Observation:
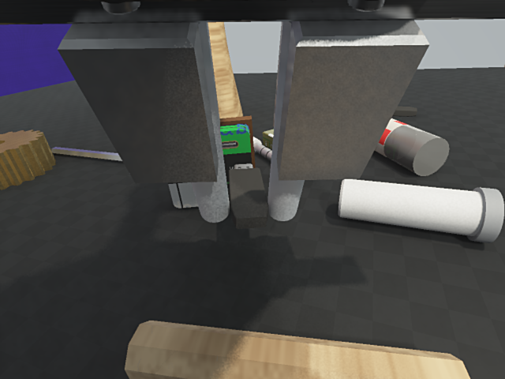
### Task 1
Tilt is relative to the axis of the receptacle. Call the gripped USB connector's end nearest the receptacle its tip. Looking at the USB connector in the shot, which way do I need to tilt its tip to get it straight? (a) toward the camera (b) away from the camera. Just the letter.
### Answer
b
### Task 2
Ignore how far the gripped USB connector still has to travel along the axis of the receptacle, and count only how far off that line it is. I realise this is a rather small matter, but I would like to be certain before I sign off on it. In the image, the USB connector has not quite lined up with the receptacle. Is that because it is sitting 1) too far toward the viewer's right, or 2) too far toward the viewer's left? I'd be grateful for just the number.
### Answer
1
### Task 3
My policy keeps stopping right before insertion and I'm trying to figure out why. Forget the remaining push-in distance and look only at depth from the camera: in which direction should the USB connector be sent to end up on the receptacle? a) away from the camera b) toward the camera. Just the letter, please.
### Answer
b
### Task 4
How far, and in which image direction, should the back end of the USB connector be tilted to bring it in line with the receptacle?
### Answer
3° to the left
